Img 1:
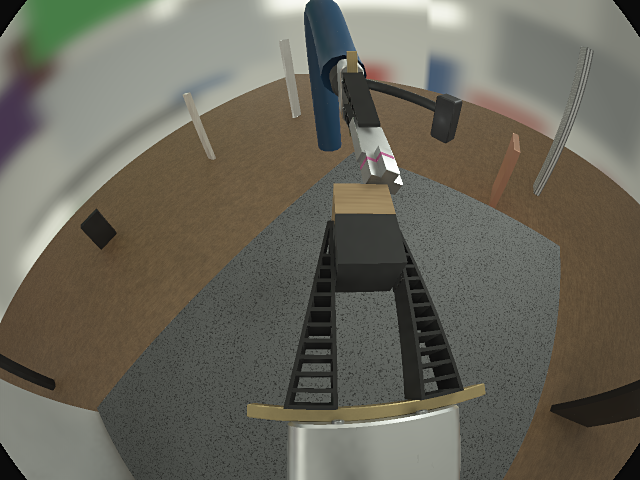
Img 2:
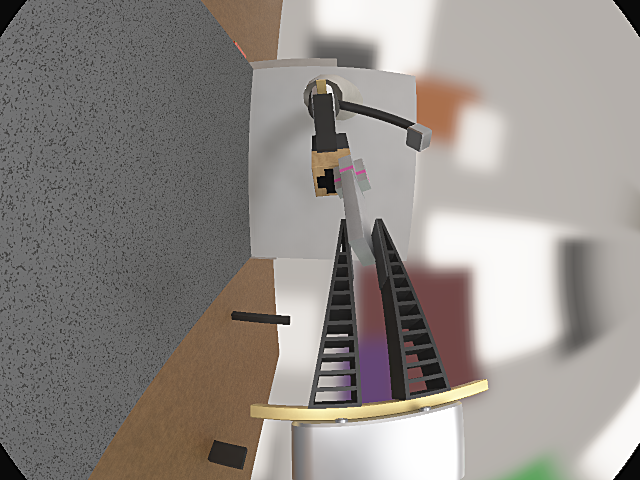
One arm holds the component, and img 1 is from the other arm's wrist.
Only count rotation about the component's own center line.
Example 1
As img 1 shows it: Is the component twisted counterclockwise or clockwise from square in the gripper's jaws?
clockwise

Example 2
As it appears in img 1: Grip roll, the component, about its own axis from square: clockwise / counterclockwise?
clockwise

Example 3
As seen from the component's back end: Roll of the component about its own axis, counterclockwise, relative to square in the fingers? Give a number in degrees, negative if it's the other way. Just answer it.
24

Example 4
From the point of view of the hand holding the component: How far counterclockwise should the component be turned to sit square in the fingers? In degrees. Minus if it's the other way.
-24
